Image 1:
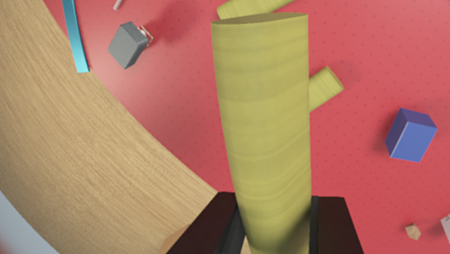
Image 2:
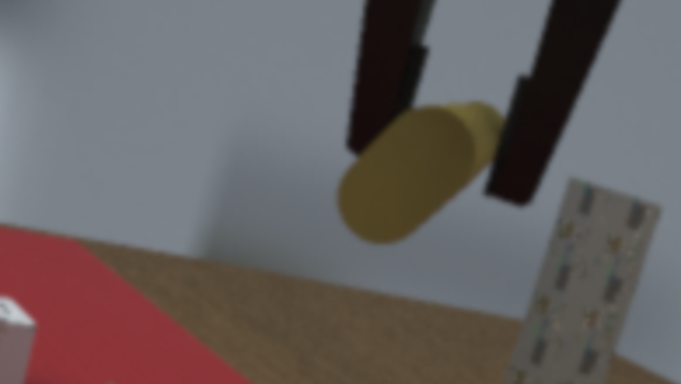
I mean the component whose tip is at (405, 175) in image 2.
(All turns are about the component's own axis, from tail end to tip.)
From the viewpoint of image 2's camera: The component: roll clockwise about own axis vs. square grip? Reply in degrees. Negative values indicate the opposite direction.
+28

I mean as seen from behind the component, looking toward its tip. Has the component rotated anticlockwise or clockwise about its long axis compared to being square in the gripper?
Anticlockwise

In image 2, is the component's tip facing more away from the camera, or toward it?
Toward

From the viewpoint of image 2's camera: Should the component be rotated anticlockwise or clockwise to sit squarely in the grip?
Anticlockwise
